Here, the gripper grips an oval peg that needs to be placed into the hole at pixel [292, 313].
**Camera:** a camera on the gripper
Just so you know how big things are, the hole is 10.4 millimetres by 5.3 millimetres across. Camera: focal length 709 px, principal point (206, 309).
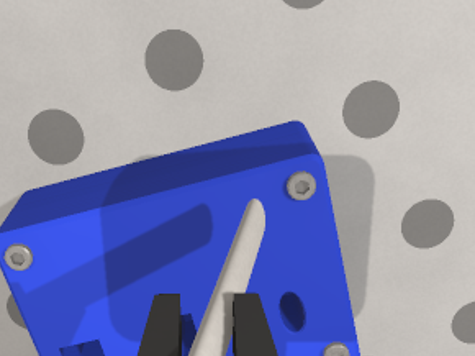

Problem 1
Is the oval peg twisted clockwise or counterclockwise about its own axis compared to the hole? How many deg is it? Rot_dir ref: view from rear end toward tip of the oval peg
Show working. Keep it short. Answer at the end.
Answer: Across its tip, its midline runs from (247, 219) to (262, 220)
Matched to the hole, that would run from (248, 221) to (262, 219)
So it's rolled about 14° clockwise
So: clockwise, 14°

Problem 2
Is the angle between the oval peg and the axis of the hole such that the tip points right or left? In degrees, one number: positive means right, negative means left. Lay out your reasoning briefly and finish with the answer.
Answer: Tip at (255, 220)
30 mm back along its center line: (227, 297)
If it were straight, that would be at (268, 291)
The difference has a component of 40.8 px left
At about 6.6 px/mm, that's 40.8 / 6.6 = 6.2 mm
Its rear end leans asin(6.2 / 30) = 12° that way, so its tip points right
So: 12

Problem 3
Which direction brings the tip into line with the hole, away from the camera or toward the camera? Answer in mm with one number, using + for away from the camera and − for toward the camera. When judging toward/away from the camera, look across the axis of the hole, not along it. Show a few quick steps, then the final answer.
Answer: Tip at (255, 220), hole at (292, 313)
Gap along the axis ≈ 13.9 mm
Pushed straight in, it lands at (250, 196)
Its miss has a component of 123.2 px toward the camera
Scale that way ≈ 4.26 px/mm
Offset = 123.2 / 4.26 = 28.9 mm
So: 28.9

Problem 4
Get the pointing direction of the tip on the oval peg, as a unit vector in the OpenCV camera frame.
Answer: [0.19, -0.50, 0.84]
